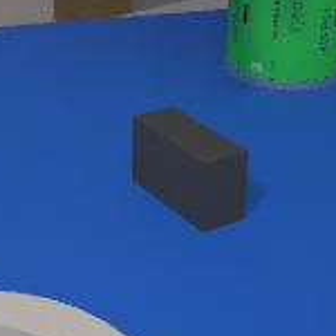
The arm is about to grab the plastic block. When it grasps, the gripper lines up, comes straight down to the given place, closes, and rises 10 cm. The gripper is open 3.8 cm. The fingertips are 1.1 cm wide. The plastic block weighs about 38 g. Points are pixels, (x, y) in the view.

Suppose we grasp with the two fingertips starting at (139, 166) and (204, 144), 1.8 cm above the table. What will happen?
It's held firmly, and lifts cleanly.
